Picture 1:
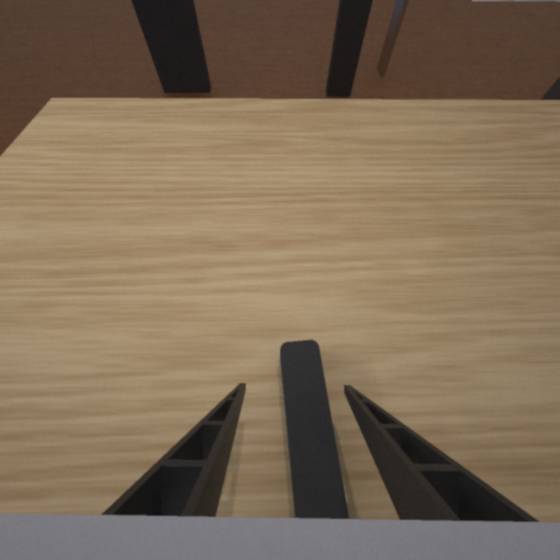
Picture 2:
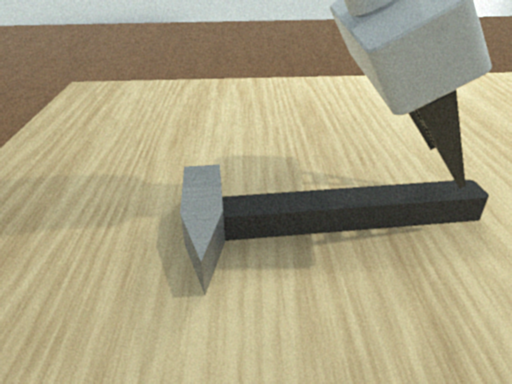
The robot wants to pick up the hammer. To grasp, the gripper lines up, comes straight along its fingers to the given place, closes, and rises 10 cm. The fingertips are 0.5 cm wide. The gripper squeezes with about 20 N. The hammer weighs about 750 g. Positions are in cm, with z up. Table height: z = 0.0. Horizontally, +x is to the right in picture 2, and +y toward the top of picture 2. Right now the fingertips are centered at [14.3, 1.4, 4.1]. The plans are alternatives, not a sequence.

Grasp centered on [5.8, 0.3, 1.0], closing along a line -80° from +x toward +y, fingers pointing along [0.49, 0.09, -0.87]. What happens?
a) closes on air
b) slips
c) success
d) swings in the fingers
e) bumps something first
d

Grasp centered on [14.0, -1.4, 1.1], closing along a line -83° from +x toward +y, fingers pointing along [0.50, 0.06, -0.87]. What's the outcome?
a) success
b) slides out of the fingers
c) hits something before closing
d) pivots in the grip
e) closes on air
c

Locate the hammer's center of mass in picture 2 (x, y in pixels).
[219, 212]

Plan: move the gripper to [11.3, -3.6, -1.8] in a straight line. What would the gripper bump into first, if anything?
The hammer

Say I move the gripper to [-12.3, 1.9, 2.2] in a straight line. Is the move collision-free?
No.

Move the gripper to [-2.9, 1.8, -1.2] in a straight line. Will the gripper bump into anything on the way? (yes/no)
yes
